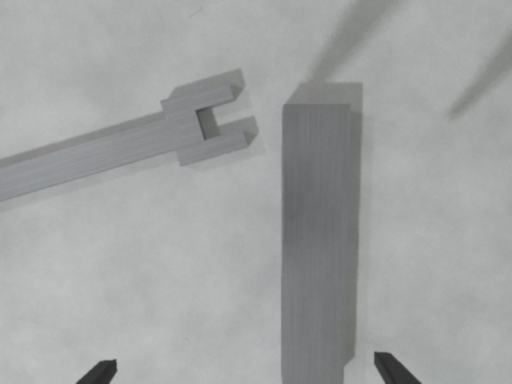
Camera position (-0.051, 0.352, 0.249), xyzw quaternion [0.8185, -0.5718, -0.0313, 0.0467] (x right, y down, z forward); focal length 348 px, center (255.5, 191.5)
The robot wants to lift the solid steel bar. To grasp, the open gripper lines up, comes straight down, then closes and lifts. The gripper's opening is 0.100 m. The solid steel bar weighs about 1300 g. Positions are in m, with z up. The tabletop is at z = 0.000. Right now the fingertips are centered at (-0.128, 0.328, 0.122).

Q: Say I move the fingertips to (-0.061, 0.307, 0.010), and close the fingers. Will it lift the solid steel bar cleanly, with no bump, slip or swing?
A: No.

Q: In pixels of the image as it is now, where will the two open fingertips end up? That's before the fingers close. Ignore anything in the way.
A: (239, 190) and (383, 186)
